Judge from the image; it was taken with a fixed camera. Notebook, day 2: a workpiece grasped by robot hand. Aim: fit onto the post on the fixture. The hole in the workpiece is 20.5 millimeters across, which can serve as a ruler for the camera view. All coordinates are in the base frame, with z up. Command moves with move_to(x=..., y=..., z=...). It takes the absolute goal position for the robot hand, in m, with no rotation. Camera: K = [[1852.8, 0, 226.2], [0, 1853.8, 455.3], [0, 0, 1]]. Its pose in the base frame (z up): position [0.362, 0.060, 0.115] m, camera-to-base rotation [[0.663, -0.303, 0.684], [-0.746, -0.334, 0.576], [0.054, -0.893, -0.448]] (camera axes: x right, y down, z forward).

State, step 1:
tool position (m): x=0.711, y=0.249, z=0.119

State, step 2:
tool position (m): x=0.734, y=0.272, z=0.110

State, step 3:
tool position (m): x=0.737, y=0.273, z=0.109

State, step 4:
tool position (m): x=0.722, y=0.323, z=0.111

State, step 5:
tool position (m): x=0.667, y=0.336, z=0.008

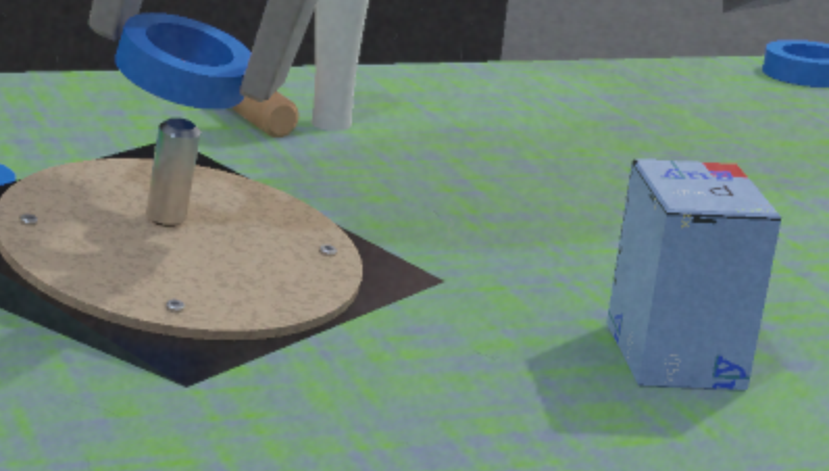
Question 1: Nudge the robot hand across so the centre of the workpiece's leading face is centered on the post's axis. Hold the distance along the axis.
move_to(x=0.663, y=0.330, z=0.007)
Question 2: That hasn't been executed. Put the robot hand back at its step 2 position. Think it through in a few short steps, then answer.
Now at x=0.667, y=0.336, z=0.008
Move by x=0.067, y=-0.064, z=0.102
x: 0.667 + 0.067 = 0.734
y: 0.336 - 0.064 = 0.272
z: 0.008 + 0.102 = 0.110
=> move_to(x=0.734, y=0.272, z=0.110)
